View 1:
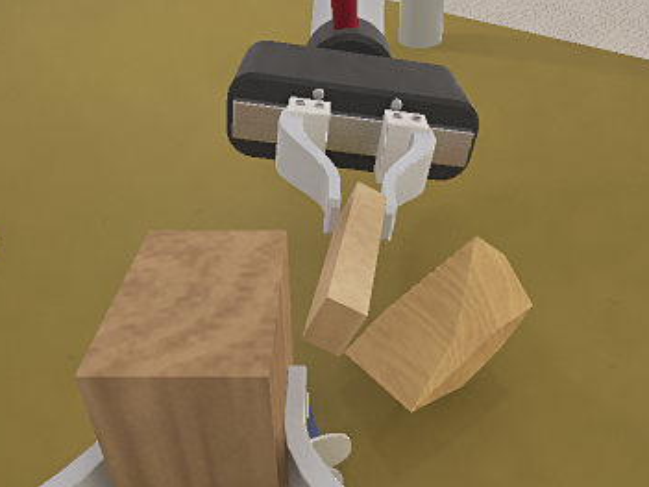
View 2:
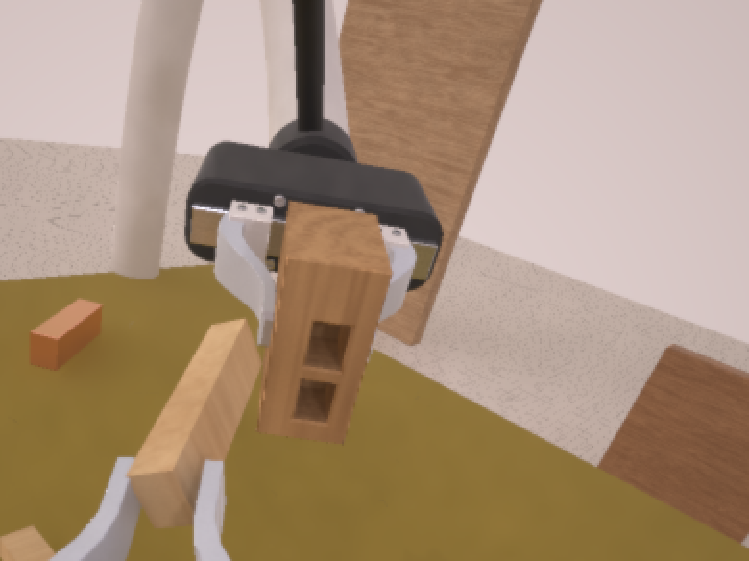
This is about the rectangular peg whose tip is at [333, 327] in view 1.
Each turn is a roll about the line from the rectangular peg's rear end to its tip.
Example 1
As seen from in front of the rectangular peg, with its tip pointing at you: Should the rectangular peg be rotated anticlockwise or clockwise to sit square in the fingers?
Anticlockwise
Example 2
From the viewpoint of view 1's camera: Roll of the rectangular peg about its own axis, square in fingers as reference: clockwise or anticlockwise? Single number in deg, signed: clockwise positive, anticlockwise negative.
+18
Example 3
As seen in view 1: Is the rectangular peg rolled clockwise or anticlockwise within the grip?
Clockwise
